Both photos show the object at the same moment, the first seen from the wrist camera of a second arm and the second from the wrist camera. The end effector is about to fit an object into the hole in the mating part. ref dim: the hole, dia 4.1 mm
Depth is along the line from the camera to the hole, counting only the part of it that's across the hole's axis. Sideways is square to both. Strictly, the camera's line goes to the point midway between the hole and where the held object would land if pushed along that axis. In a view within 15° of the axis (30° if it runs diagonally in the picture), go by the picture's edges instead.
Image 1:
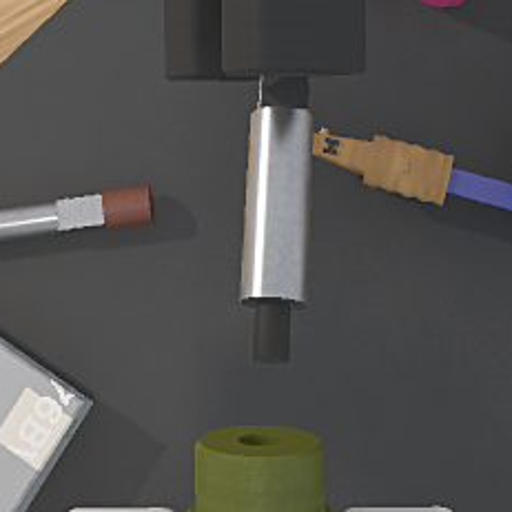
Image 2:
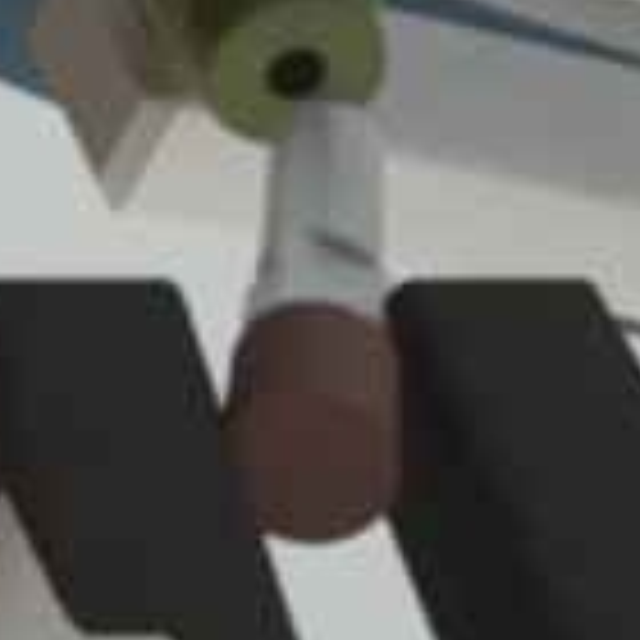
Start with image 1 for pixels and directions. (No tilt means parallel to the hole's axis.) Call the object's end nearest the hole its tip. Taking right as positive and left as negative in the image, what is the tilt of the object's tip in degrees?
-4°

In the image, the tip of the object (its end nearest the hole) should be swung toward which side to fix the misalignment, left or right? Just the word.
right

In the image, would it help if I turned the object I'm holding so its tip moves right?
Yes

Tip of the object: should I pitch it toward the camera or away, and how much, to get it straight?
Away, 20°

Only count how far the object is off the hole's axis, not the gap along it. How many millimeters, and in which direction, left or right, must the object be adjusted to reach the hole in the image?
1 mm, left

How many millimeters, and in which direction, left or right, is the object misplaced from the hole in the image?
1 mm, right
